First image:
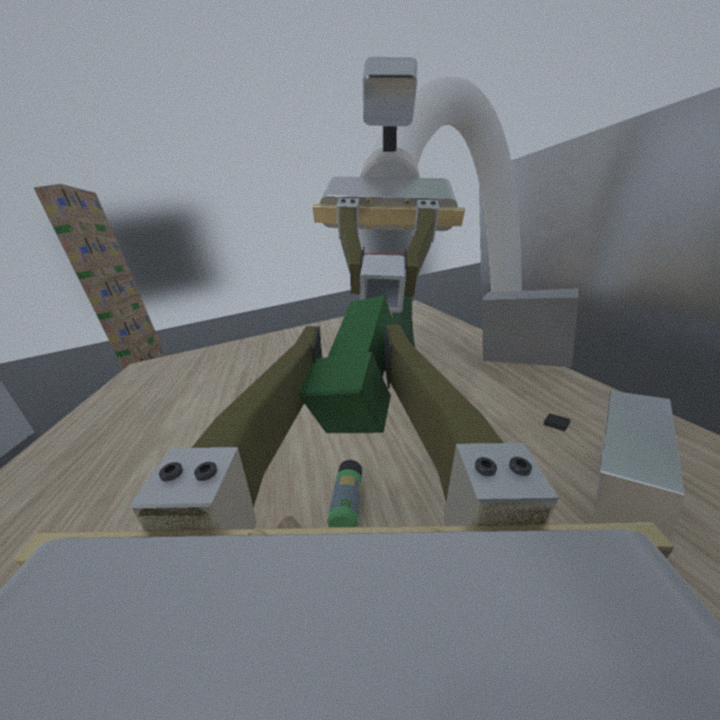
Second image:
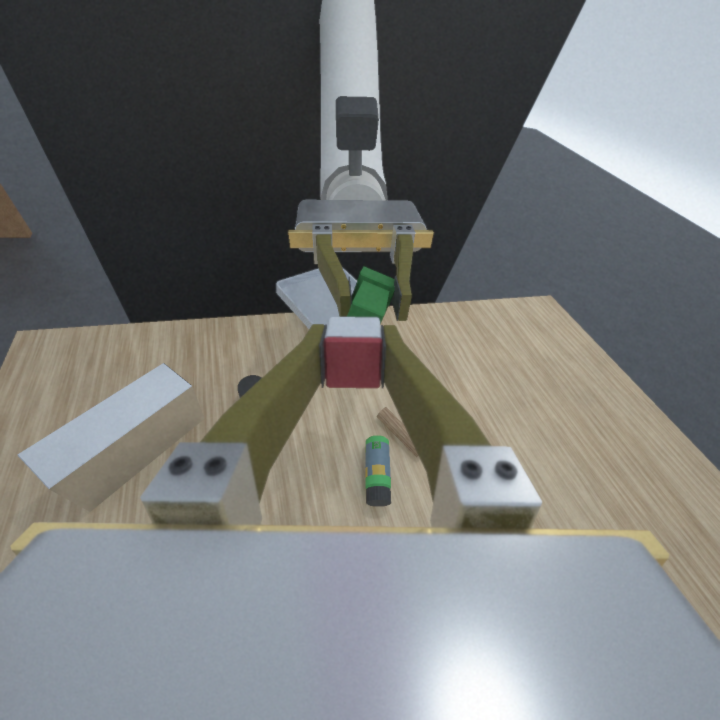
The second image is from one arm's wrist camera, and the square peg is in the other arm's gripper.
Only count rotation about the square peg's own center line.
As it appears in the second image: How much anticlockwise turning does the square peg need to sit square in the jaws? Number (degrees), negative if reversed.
20
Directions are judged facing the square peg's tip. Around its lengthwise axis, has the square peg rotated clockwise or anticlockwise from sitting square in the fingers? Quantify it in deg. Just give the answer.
20° clockwise
